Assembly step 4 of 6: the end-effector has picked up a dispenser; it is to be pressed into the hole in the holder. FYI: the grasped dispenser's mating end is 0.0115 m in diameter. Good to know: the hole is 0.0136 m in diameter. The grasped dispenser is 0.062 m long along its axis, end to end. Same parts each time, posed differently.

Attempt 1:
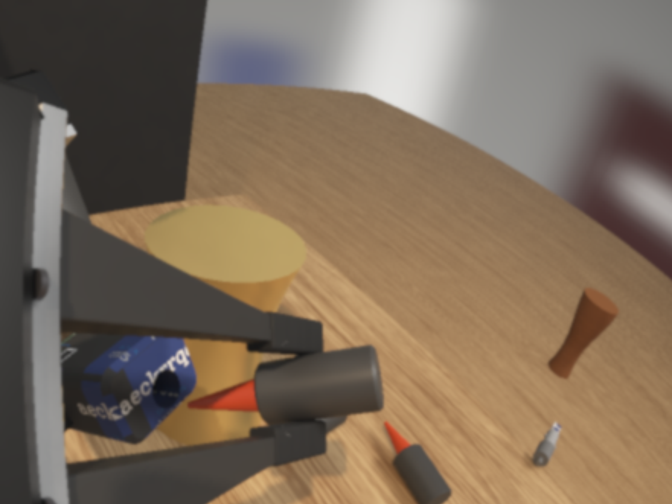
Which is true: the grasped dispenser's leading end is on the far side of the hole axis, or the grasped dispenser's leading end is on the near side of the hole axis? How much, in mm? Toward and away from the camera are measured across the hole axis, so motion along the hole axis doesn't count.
0 mm
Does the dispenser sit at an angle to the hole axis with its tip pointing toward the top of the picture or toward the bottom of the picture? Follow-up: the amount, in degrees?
15 degrees down
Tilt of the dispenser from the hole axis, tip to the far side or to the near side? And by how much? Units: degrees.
16 degrees to the near side

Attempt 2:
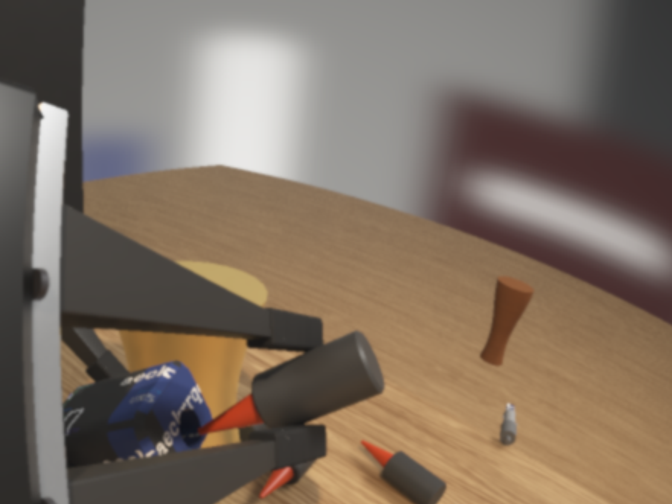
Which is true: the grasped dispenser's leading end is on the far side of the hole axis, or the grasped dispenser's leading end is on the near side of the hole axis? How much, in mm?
4 mm to the far side
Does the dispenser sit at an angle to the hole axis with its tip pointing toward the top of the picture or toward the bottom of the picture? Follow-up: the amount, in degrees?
11 degrees down

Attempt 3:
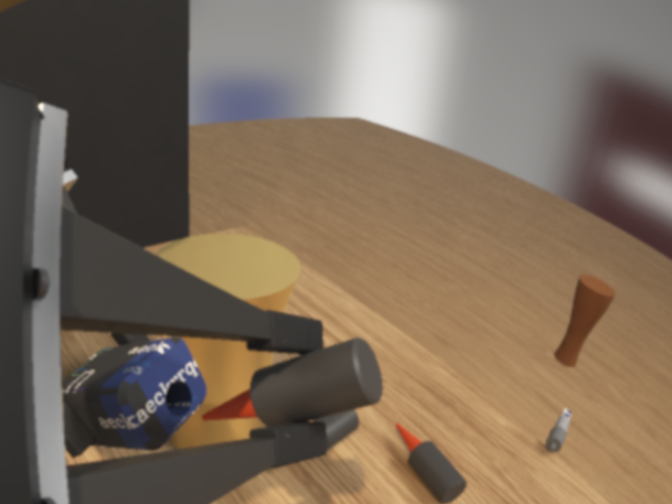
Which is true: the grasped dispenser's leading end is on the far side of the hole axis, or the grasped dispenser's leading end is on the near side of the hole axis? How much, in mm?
5 mm to the near side
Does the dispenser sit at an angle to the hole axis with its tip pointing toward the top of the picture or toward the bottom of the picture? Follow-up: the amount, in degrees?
13 degrees down
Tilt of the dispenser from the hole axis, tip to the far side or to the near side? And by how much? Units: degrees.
5 degrees to the near side

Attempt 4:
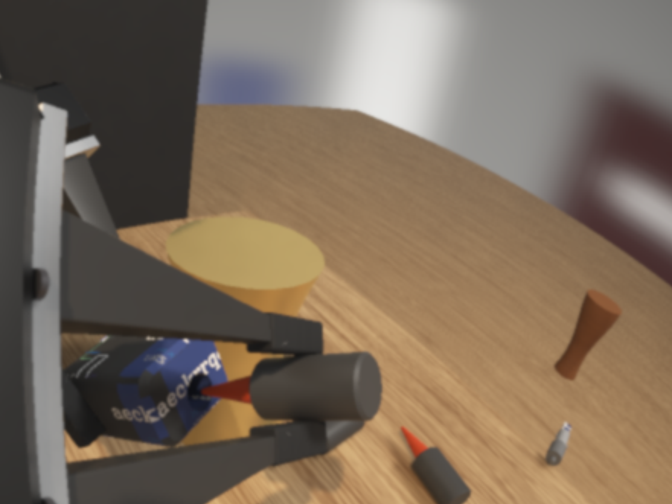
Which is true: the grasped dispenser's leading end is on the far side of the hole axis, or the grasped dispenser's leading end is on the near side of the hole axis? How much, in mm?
2 mm to the far side
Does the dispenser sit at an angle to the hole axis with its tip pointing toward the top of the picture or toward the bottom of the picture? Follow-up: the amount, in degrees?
4 degrees down
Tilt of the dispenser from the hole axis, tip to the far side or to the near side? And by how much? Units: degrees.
0 degrees

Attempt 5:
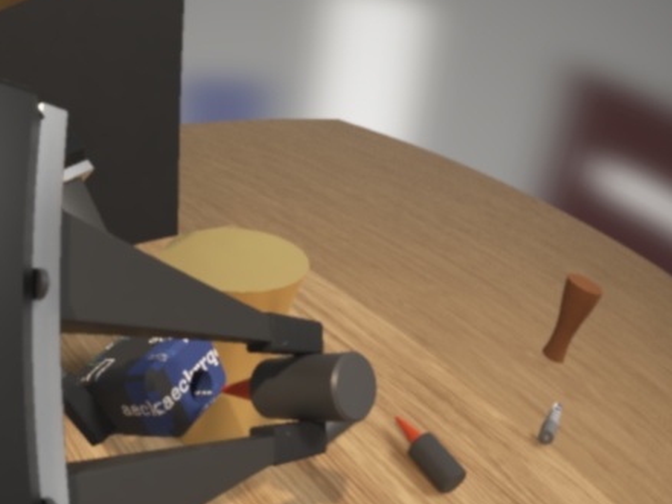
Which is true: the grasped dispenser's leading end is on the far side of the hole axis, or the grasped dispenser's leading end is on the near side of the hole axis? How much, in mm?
0 mm
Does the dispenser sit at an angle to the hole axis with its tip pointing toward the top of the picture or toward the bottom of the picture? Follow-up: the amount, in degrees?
0 degrees
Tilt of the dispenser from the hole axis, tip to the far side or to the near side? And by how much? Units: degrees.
15 degrees to the far side

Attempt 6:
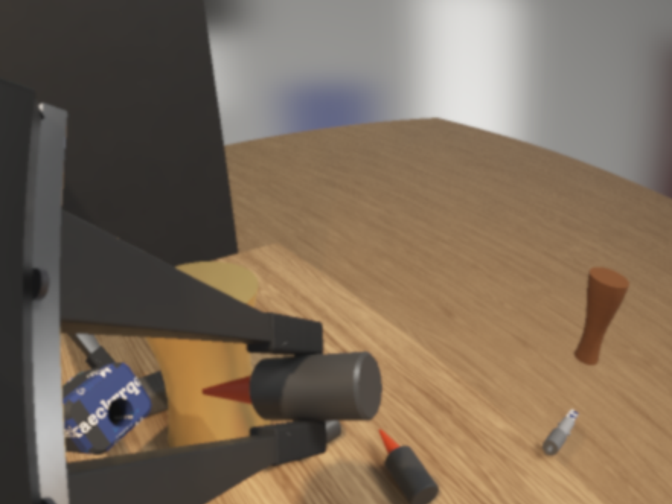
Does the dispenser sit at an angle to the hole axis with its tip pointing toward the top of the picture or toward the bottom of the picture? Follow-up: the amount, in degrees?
3 degrees up
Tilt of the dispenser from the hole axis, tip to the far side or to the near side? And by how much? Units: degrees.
14 degrees to the near side

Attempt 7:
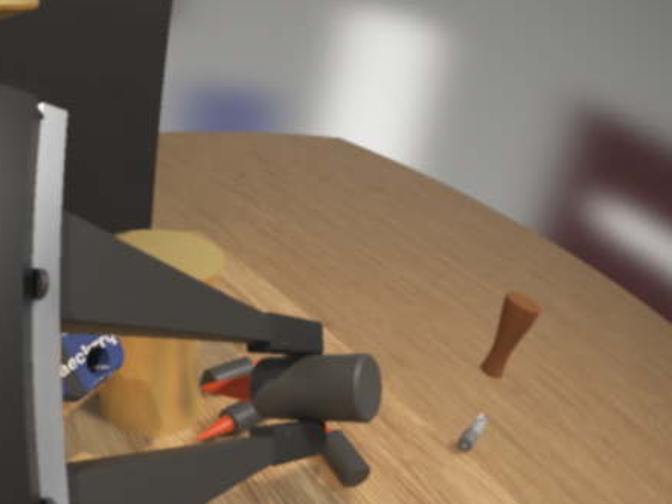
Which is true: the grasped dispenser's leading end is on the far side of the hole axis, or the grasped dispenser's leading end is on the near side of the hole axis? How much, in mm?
5 mm to the near side
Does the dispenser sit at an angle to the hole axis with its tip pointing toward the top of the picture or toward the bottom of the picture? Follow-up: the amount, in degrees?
1 degree down
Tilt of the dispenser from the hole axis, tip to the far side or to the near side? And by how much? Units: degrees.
2 degrees to the far side

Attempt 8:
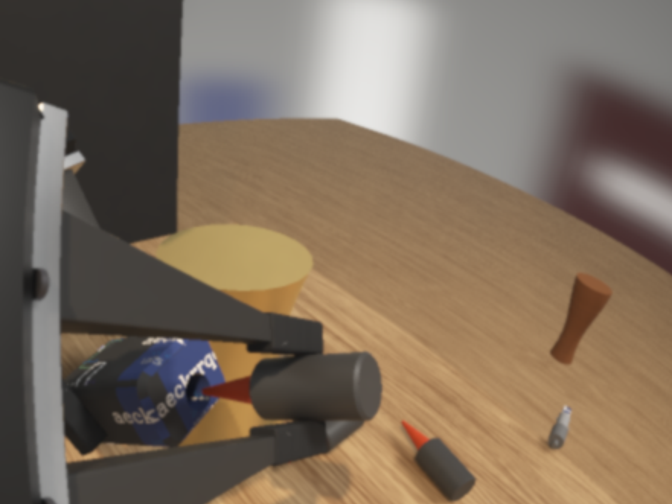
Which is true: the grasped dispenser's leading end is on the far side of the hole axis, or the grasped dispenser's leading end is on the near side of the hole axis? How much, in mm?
0 mm
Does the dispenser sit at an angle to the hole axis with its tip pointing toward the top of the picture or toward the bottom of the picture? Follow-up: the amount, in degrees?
0 degrees
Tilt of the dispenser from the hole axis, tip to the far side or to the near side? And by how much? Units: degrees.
0 degrees
